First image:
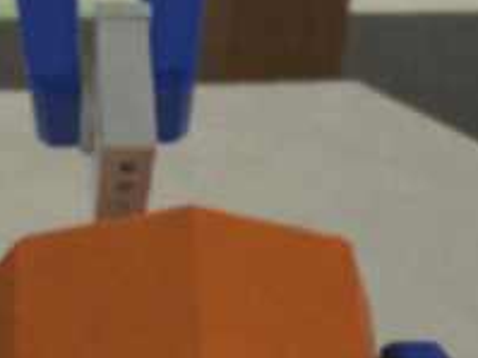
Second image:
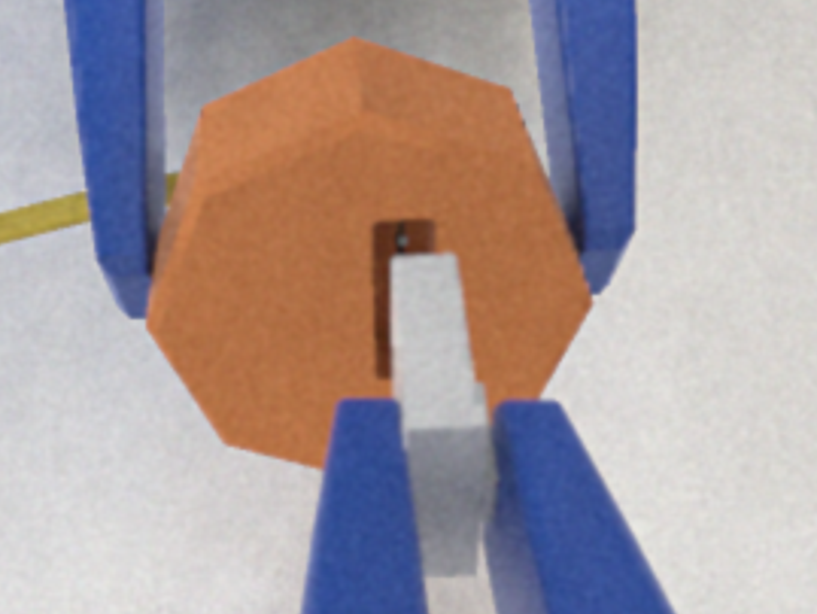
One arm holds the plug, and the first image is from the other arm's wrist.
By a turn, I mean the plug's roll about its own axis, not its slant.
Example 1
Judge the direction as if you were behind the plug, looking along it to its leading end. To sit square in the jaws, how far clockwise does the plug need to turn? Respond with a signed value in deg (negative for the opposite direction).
5
